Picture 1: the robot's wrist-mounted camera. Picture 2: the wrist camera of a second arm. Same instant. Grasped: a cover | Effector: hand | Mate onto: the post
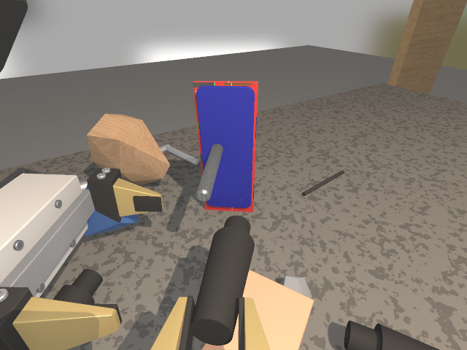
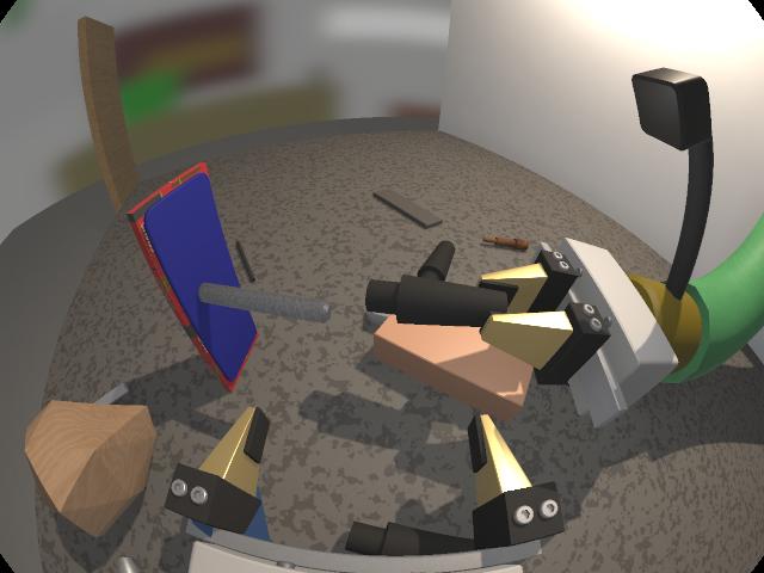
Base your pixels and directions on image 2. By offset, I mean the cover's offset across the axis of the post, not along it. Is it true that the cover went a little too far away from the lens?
Yes
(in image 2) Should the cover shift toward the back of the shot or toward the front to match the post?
Toward the front
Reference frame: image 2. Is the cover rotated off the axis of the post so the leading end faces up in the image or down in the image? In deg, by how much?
down, 1 deg
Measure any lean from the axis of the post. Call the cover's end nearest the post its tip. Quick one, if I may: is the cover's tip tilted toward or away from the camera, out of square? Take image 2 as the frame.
Away
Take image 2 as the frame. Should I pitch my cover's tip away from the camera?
No.
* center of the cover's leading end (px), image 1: (237, 225)
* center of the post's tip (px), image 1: (202, 197)
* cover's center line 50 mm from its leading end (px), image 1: (217, 306)
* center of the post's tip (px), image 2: (329, 312)
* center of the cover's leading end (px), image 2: (369, 295)
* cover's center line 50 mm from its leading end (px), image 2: (480, 307)
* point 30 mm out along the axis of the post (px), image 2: (407, 323)
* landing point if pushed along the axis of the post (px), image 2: (343, 292)
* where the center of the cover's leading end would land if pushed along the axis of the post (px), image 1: (239, 210)
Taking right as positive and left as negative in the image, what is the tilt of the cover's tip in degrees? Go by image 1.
6°
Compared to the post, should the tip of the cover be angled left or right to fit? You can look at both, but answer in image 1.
Left.
